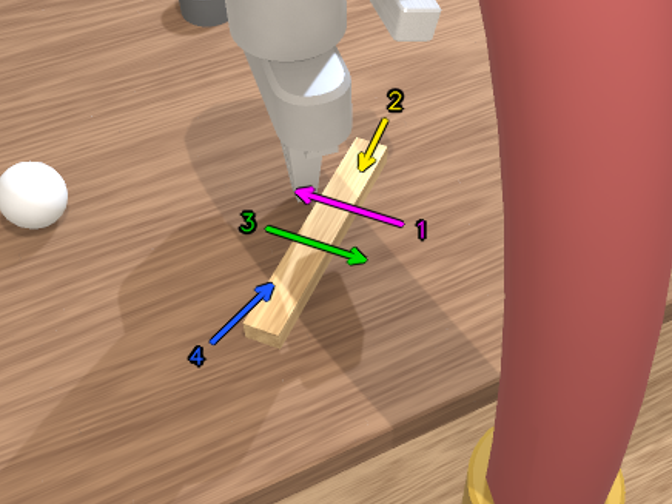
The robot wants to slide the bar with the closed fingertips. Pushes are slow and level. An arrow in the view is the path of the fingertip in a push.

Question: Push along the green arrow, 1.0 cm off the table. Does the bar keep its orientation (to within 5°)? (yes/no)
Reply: no
